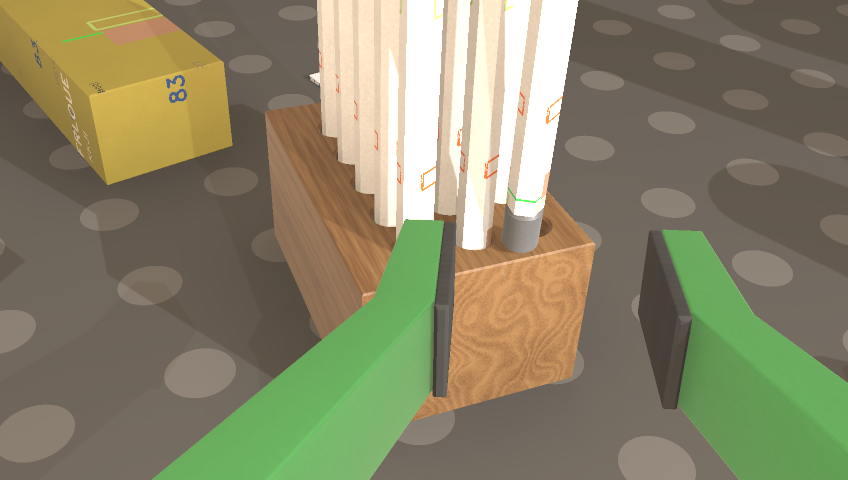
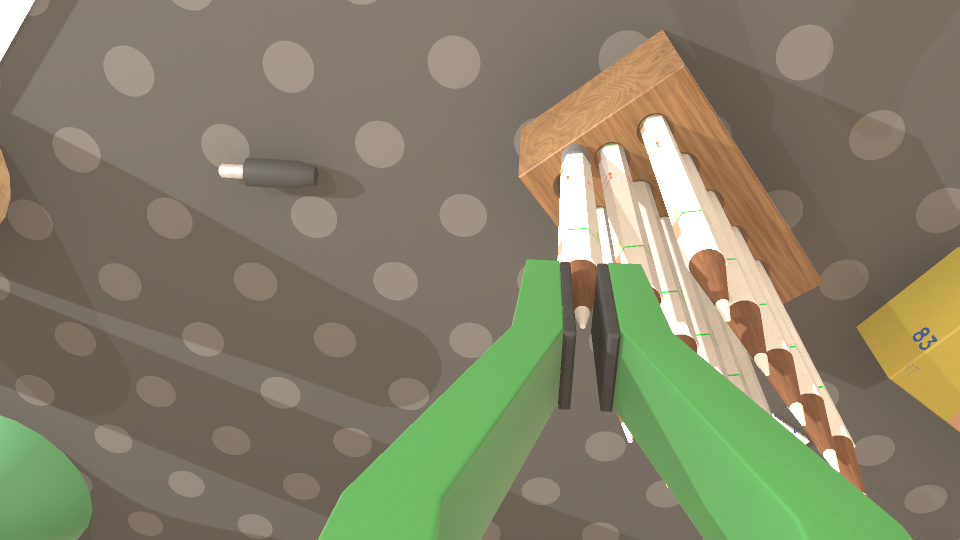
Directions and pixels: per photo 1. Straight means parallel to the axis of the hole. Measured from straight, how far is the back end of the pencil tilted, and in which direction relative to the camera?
9.2°, toward the camera

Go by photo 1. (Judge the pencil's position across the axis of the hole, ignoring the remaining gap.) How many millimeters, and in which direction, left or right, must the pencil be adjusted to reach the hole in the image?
2.1 mm, right

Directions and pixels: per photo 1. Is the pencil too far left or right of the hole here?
left

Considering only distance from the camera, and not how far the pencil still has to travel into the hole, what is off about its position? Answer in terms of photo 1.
It is too close to the camera

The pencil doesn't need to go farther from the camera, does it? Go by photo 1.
Yes, it does.

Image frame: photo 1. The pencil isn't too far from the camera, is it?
No, it isn't.
